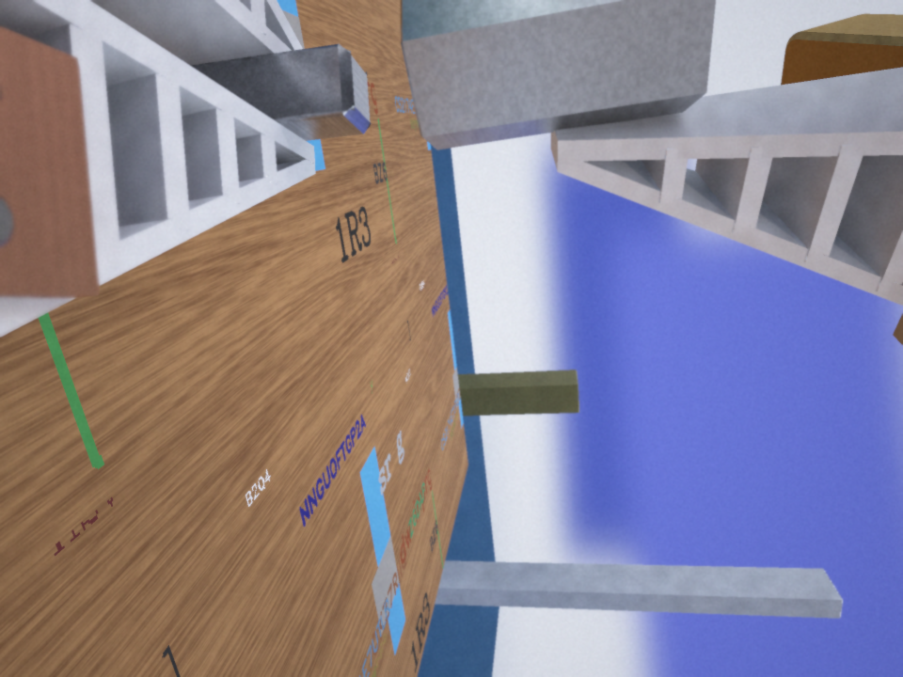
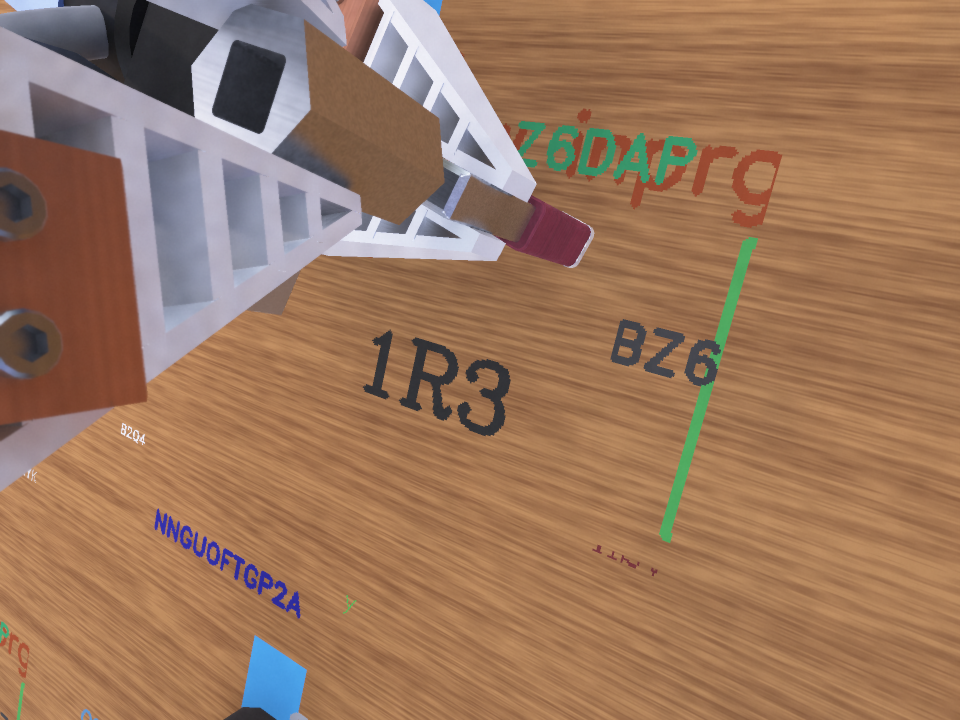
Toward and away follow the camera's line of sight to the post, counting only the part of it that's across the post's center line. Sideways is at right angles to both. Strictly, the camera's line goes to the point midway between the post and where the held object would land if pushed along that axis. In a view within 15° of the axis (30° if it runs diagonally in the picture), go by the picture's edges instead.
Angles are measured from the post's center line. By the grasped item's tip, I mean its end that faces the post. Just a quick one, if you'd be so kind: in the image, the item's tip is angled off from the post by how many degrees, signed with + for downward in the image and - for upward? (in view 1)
+2.1°
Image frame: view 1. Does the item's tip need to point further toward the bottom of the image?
No
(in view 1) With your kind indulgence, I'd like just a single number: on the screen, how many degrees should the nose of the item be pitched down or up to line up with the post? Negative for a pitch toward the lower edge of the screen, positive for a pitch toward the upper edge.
+2.1°
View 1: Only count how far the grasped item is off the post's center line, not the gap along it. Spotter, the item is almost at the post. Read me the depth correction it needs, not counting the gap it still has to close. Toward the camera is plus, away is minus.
-3.5 mm
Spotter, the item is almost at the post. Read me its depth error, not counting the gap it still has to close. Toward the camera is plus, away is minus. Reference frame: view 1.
+3.5 mm
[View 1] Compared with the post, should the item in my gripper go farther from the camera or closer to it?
It should go farther from the camera.
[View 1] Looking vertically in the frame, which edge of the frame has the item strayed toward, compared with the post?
The top edge
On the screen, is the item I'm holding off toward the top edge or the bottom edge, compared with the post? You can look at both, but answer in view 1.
top
